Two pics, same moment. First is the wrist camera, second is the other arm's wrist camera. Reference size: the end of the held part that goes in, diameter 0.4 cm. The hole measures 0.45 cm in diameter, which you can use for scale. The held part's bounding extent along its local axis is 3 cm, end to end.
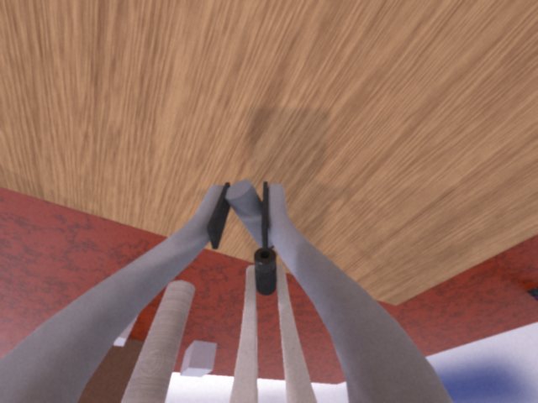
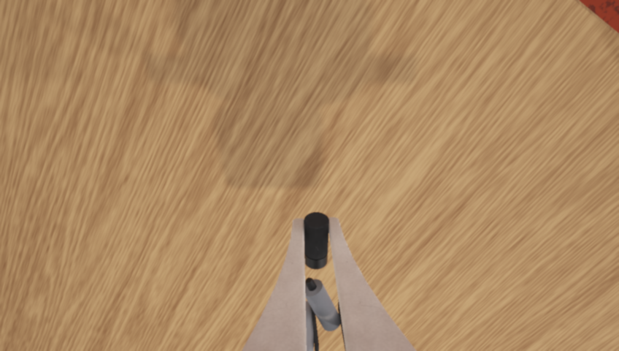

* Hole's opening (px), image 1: [264, 254]
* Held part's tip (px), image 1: [272, 245]
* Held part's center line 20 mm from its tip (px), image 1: [251, 211]
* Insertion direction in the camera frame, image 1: [0.02, 0.85, 0.53]
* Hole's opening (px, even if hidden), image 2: [315, 261]
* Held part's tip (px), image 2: [308, 280]
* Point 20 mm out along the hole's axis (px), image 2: [315, 291]
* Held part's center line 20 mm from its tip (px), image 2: [324, 308]
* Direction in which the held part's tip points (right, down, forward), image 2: [-0.37, -0.81, -0.46]
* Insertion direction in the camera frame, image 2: [0.00, -0.84, -0.55]
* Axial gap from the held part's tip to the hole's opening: 8.7 mm
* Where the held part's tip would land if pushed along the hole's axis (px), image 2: [308, 266]
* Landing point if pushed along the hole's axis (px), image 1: [272, 259]
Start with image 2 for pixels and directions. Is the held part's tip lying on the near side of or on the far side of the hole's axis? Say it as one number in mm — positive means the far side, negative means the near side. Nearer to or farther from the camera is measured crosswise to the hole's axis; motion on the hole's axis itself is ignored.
-3.2
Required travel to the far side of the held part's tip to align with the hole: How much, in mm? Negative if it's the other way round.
3.2
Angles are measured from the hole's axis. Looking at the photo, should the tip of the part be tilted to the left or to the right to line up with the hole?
To the right.
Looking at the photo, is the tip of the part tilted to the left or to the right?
To the left.
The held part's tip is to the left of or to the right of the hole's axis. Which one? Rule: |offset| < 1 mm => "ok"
Left
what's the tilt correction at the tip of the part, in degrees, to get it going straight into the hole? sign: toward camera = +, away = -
+3°
